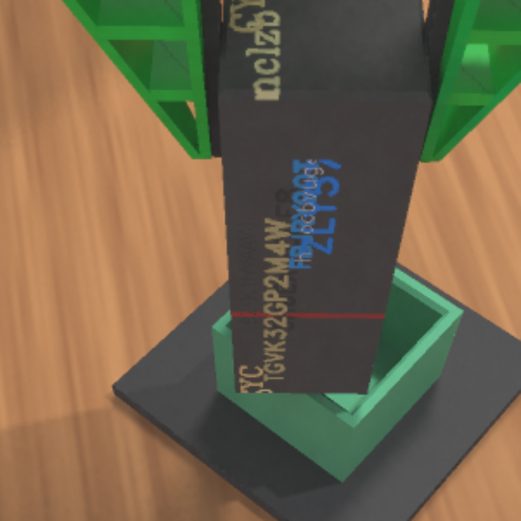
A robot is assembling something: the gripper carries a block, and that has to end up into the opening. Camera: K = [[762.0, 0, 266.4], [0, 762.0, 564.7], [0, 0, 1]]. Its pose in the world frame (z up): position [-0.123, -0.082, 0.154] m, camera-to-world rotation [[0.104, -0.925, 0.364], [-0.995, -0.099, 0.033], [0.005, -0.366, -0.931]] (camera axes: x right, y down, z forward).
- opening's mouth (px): (338, 318)
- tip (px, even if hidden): (300, 341)
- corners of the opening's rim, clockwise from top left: (231, 325), (326, 236), (444, 312), (351, 410)
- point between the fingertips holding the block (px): (315, 148)
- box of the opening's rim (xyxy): [231, 236, 444, 410]
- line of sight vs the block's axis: 38.0°
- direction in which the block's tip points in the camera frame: [-0.01, 0.37, 0.93]
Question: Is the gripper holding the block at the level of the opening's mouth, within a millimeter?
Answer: no
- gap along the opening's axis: 3.7 mm
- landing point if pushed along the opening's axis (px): (299, 353)
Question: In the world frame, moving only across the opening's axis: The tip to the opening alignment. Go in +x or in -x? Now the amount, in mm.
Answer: +x, 9.4 mm
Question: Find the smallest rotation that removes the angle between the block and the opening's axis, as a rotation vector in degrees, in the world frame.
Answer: [0, 0, 0]
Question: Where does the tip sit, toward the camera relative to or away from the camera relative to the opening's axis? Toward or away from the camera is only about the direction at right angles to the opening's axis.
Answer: toward
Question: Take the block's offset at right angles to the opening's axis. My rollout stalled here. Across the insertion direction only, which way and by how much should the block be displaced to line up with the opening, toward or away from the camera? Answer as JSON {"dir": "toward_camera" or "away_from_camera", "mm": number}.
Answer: {"dir": "away_from_camera", "mm": 9.4}
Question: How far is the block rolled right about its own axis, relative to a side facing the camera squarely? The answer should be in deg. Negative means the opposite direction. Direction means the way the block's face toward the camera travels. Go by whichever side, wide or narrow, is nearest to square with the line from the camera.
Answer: +3.7
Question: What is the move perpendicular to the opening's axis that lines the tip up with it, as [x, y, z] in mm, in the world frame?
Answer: [9.4, -7.1, 0.0]
